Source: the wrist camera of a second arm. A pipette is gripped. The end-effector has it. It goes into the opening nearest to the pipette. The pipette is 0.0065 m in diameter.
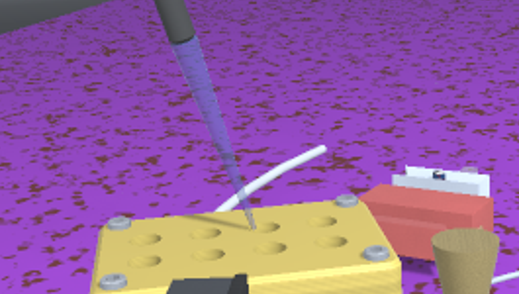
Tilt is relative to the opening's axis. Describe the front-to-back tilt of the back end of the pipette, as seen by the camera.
Leaning toward the camera

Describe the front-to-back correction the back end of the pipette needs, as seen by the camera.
Leaning away from the camera

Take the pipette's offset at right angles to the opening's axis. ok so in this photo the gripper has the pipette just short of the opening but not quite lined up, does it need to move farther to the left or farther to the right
farther to the right

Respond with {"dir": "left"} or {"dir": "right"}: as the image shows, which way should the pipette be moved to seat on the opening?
{"dir": "right"}

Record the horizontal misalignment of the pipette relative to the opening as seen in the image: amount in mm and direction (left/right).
2.5 mm left

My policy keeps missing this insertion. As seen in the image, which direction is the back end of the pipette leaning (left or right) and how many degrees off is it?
Left, 14 degrees

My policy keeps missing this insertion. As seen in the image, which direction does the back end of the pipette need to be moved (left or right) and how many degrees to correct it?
Right, 14 degrees

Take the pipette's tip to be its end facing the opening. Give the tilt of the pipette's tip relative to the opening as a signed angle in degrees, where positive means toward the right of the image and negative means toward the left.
+14°
